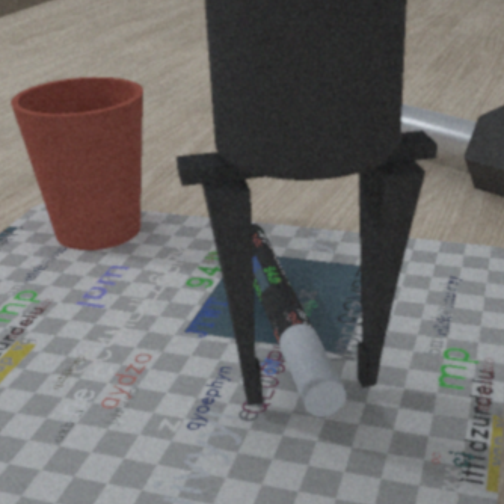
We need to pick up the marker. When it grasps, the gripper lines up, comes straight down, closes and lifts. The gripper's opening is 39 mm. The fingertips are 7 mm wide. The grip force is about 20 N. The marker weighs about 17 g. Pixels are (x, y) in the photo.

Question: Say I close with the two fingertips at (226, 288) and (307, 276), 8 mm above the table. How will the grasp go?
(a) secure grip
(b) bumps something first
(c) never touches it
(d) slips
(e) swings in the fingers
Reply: a
